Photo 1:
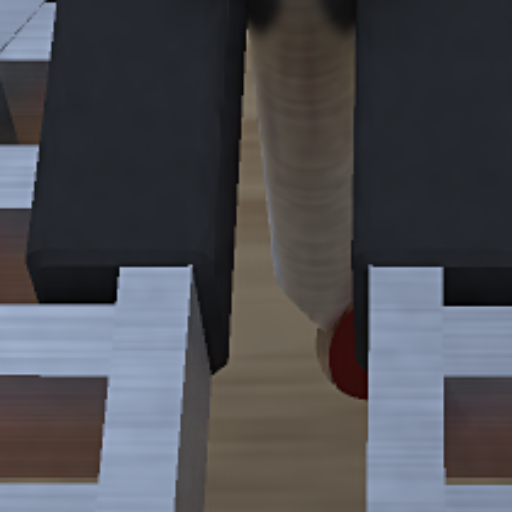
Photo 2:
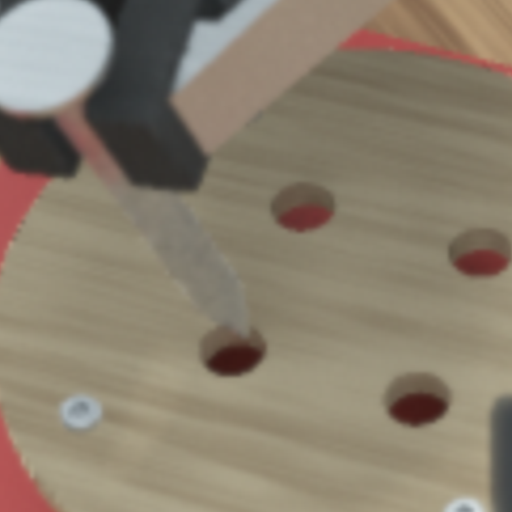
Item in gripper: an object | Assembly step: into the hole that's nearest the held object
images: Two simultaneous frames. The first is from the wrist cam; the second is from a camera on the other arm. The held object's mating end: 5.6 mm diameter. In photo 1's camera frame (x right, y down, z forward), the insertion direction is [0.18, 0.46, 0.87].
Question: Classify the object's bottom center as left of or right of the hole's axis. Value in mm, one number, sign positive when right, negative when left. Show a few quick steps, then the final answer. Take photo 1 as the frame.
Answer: Bottom at (325, 324), hole at (374, 339)
Gap along the axis ≈ 3.7 mm
Pushed straight in, it lands at (337, 339)
Its miss has a component of 36.3 px left
Scale that way ≈ 15.53 px/mm
Offset = 36.3 / 15.53 = 2.3 mm
=> -2.3

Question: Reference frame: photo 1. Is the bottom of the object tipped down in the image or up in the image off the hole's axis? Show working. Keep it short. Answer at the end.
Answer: Bottom at (325, 324)
30 mm back along its center line: (308, 72)
If it were straight, that would be at (198, 173)
The difference has a component of 100.8 px up in the image
At about 19.21 px/mm, that's 100.8 / 19.21 = 5.2 mm
Its upper end leans asin(5.2 / 30) = 10° that way, so its bottom points down in the image
=> down

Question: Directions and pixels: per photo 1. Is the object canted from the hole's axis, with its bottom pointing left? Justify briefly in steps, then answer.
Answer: Bottom at (325, 324)
30 mm back along its center line: (308, 72)
If it were straight, that would be at (198, 173)
The difference has a component of 102.1 px right
At about 19.54 px/mm, that's 102.1 / 19.54 = 5.2 mm
Its upper end leans asin(5.2 / 30) = 10° that way, so its bottom points left
=> yes
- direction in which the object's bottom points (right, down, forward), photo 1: [0.00, 0.62, 0.79]
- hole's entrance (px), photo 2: (232, 349)
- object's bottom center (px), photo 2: (247, 334)
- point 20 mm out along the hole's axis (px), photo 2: (204, 232)
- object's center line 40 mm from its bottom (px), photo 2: (91, 118)
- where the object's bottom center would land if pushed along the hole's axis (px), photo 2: (251, 355)

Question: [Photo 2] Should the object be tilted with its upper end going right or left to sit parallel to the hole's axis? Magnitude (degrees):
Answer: right, 14 deg

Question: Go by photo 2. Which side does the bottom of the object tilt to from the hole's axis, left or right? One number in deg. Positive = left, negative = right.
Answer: -14
